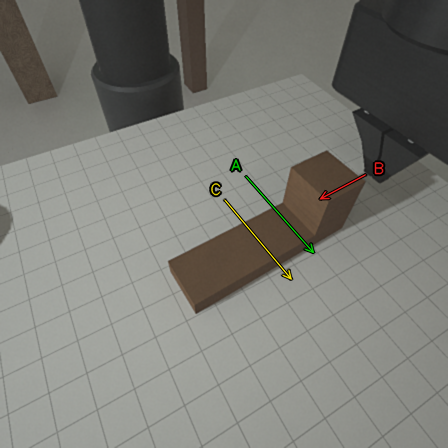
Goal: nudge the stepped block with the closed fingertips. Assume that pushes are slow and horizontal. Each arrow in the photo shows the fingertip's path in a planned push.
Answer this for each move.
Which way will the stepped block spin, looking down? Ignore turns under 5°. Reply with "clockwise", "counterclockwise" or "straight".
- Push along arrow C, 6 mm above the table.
counterclockwise
